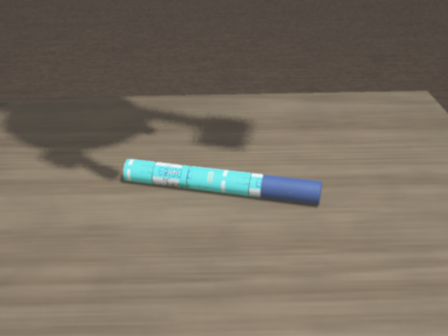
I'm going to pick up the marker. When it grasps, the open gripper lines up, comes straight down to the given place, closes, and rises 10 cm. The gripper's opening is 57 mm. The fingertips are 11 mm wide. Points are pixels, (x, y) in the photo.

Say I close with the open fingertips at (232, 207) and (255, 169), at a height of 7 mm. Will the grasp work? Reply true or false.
true
